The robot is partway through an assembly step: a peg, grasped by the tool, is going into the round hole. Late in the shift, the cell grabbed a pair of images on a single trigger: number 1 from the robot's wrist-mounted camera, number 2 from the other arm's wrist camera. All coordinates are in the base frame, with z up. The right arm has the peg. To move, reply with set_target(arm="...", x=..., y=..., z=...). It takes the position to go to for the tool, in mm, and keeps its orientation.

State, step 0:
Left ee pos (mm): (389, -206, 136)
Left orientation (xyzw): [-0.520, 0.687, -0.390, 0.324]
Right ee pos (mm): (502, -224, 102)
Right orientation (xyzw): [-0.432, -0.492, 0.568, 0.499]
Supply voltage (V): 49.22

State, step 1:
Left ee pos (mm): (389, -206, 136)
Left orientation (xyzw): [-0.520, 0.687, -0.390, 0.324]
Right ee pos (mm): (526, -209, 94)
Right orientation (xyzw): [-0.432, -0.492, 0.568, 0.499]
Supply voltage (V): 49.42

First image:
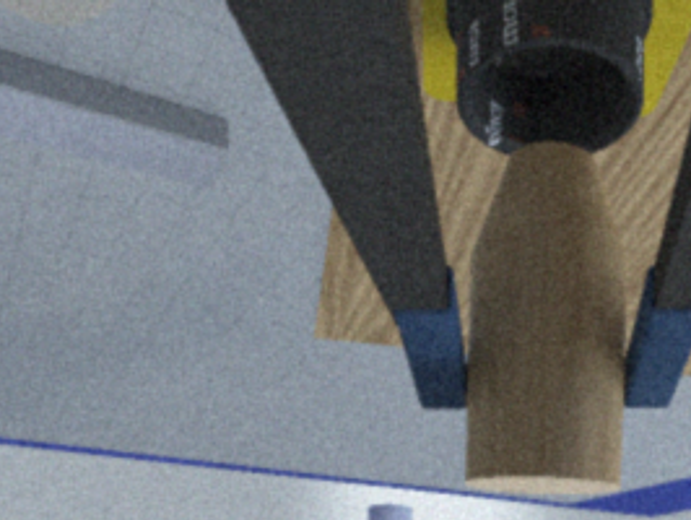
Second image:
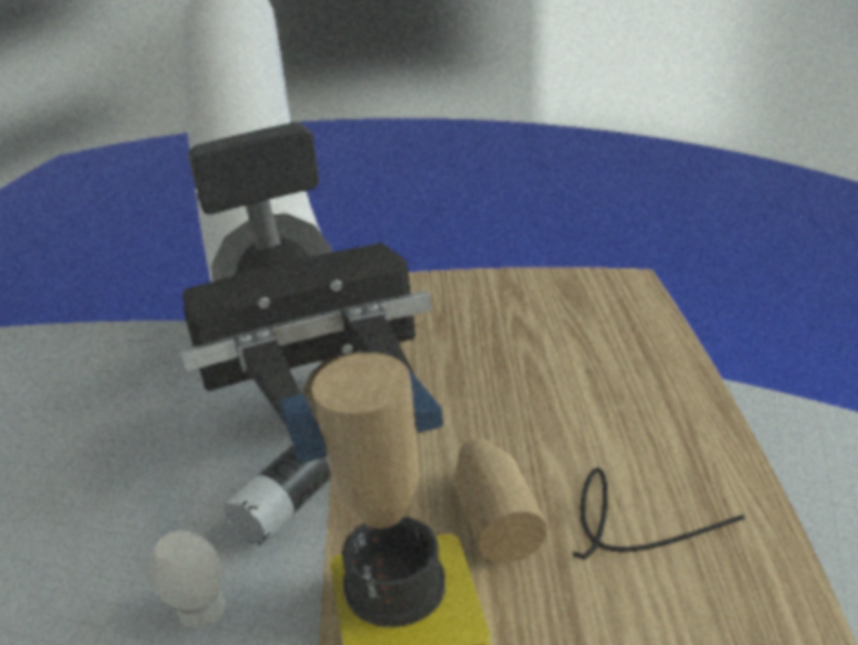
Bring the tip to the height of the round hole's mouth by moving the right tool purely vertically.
set_target(arm="right", x=526, y=-209, z=79)

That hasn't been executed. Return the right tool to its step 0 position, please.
set_target(arm="right", x=502, y=-224, z=102)
